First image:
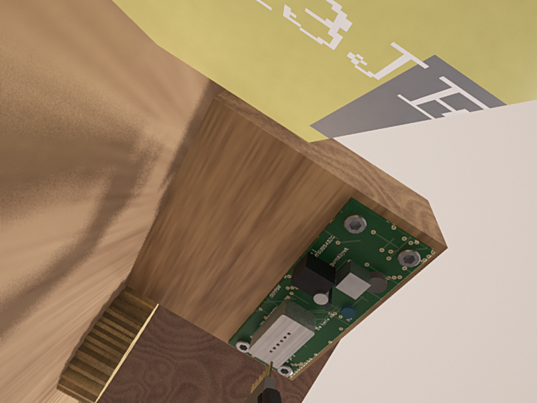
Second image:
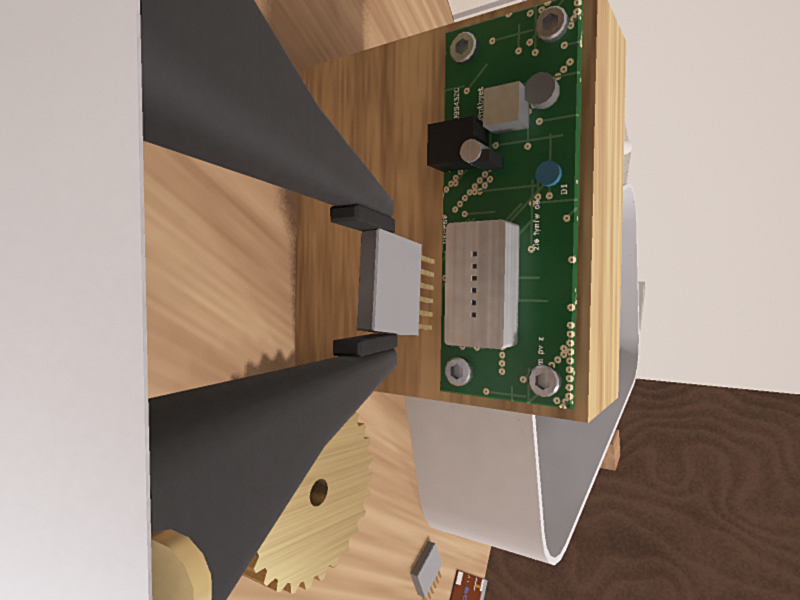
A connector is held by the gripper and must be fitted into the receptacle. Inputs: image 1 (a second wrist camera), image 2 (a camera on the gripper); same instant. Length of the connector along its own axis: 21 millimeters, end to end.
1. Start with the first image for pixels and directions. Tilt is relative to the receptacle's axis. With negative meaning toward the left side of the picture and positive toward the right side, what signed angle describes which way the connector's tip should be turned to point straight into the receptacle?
+2.4°

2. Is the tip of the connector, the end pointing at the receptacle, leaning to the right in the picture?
No

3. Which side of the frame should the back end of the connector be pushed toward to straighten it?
Left

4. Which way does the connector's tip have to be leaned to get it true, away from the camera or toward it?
Toward

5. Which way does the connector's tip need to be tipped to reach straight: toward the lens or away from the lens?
Toward the lens, by 6.3°.

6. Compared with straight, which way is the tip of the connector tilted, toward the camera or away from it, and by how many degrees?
Away from the camera, 6.3°

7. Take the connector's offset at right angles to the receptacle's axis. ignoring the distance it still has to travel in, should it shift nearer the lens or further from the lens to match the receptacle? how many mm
nearer the lens, 1.0 mm

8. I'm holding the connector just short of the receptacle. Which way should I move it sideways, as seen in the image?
Right.

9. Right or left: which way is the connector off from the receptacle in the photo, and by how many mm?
Left, 3.5 mm

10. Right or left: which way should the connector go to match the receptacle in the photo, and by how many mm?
Right, 3.5 mm

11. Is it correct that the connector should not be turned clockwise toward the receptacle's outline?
No
